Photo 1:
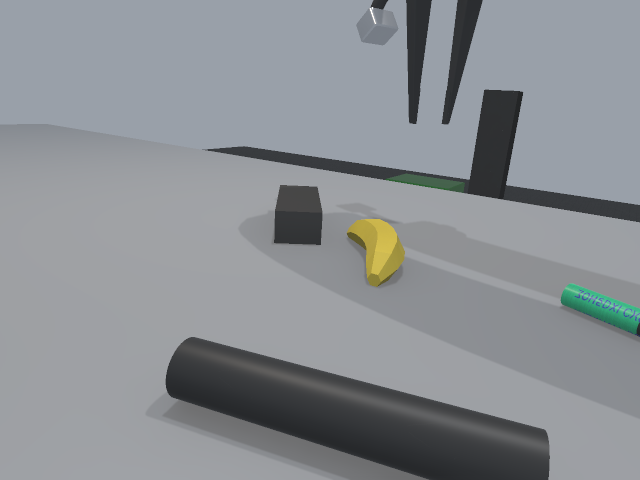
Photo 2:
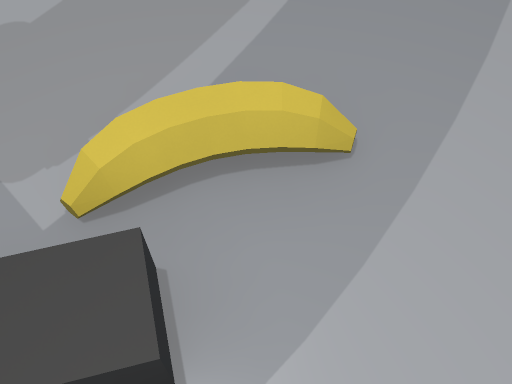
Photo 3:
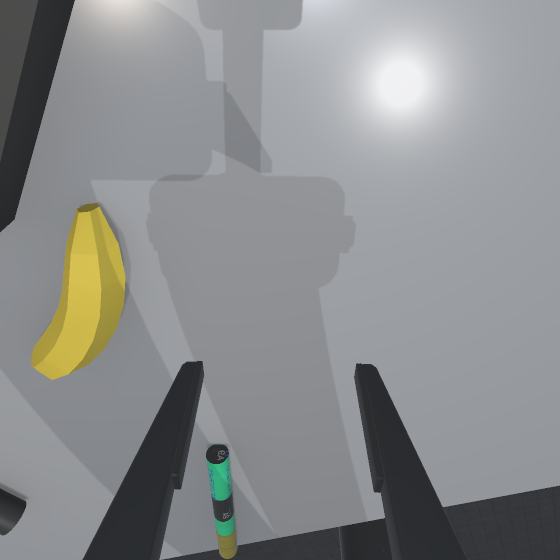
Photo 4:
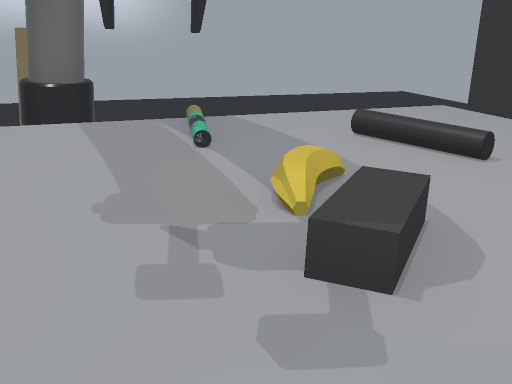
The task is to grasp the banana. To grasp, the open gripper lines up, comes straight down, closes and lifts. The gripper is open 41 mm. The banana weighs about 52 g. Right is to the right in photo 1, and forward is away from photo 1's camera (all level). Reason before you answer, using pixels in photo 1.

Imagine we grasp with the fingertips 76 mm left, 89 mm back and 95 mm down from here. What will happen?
Open fingertips: (333, 241) and (371, 235)
Their height above the table: 11 mm
Way in: a finger hits the banana at (374, 220).
Answer: A finger hits the banana on the way in.
